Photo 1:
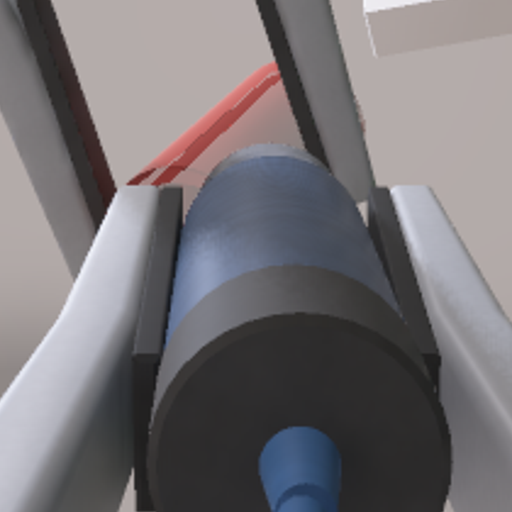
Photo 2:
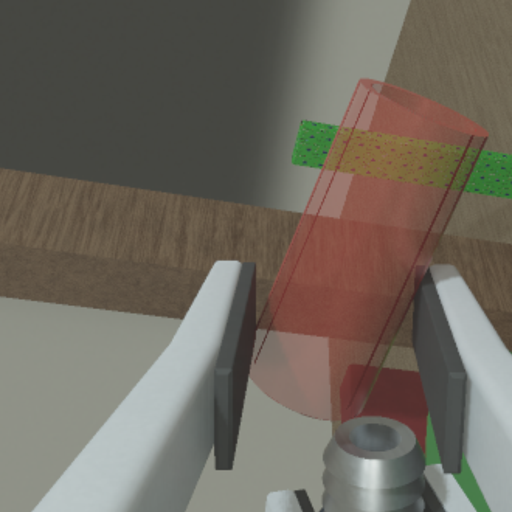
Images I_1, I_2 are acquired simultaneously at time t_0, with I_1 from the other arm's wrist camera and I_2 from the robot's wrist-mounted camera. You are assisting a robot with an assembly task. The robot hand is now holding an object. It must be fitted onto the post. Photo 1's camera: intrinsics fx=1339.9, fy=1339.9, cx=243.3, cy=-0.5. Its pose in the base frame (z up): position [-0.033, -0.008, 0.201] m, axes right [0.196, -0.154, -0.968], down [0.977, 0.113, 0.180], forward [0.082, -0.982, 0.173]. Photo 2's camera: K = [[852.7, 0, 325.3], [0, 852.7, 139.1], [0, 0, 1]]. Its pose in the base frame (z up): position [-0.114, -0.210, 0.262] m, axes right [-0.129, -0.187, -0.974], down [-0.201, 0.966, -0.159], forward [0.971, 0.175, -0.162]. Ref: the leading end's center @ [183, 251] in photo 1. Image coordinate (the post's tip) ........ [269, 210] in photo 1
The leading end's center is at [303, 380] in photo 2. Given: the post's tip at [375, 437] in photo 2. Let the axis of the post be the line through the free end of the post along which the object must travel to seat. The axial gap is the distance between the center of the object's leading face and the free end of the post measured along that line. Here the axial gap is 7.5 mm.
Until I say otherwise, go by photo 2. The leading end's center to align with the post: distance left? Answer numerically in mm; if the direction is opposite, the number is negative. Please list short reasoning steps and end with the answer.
Leading end at [303, 380], post at [375, 437]
Gap along the axis ≈ 7.5 mm
Pushed straight on, it lands at [302, 425]
Its miss has a component of 72.6 px left
Scale that way ≈ 6.56 px/mm
Offset = 72.6 / 6.56 = 11.1 mm
Answer: -11.1
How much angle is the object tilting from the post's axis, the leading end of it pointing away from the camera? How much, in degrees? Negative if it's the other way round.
1
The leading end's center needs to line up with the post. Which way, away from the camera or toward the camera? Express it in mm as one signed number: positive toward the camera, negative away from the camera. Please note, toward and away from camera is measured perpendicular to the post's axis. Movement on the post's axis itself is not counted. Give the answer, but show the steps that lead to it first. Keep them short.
Photo 2: leading end at [303, 380], post at [375, 437]
Photo 1: leading end at [183, 251], post at [269, 210]
Let g be the gap along the axis, d the offset away from photo 2's camera, and s the offset to the right in photo 2
s ≈ -11.1 mm
In photo 2 it looks 7.6 mm out along the axis: 0.86 g + 0.51 d + 0.02 s = 7.6
In photo 1 it looks -3.3 mm out along the axis: 0.24 g - 0.94 d + 0.23 s = -3.3
Solving: g = 7.5 mm, d = 2.7 mm
Answer: 2.7
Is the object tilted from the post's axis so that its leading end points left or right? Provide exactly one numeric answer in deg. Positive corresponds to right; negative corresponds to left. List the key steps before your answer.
Leading end at [303, 380]
30 mm back along its center line: [380, 206]
If it were straight, that would be at [307, 189]
The difference has a component of 73.5 px right
At about 6.89 px/mm, that's 73.5 / 6.89 = 10.7 mm
Its back end leans asin(10.7 / 30) = 21° that way, so its leading end points left
Answer: -21
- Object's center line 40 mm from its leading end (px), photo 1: [285, 138]
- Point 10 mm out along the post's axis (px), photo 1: [266, 189]
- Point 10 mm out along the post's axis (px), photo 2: [377, 375]
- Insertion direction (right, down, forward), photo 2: [-0.02, 0.98, 0.20]
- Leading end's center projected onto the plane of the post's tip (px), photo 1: [180, 269]
